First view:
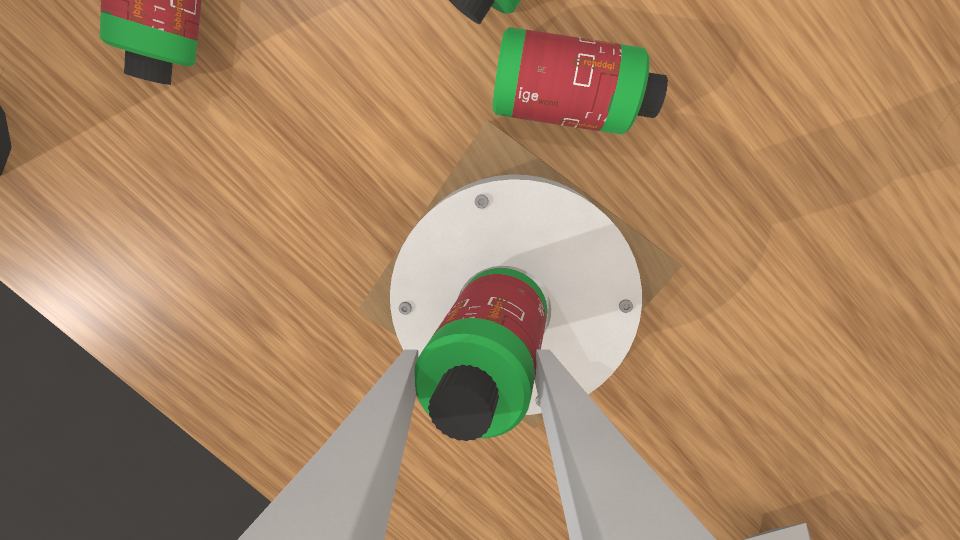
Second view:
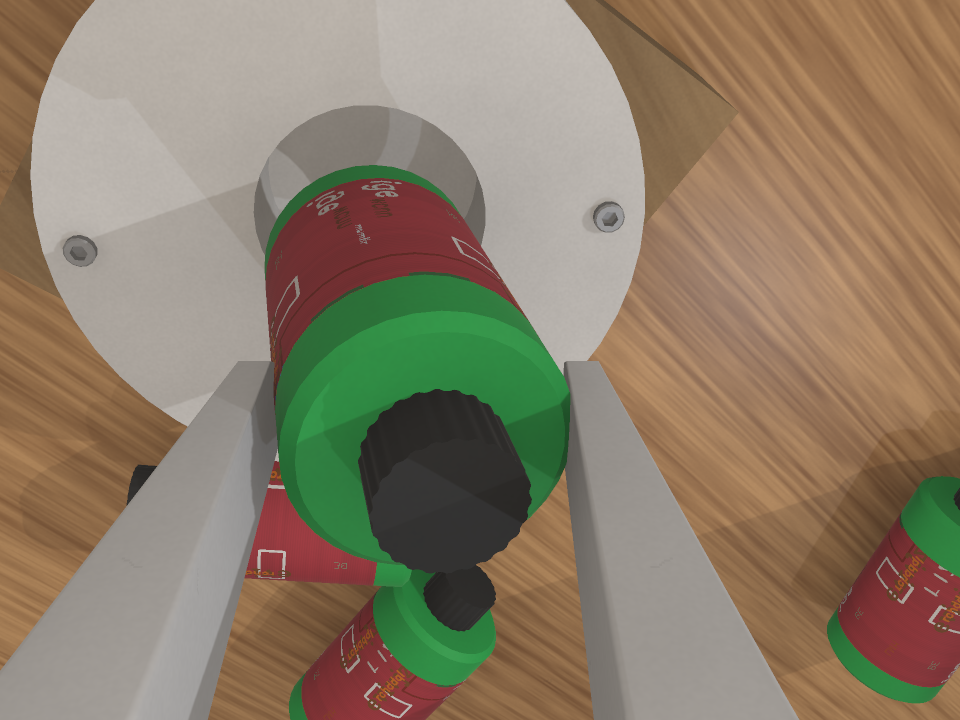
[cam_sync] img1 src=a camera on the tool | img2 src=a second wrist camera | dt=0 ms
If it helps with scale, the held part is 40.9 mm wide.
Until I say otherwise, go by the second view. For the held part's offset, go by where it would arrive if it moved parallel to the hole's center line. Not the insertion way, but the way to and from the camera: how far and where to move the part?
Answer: 5.6 mm closer to the camera
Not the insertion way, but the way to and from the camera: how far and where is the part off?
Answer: 5.6 mm too far from the camera
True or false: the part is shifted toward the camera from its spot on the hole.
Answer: False
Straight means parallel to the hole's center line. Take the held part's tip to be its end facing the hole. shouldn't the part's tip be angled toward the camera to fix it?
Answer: yes
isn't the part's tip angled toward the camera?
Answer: no
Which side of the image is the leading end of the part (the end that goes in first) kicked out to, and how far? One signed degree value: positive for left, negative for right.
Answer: 8°
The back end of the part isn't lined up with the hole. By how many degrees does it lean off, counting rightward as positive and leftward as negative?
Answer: +8°
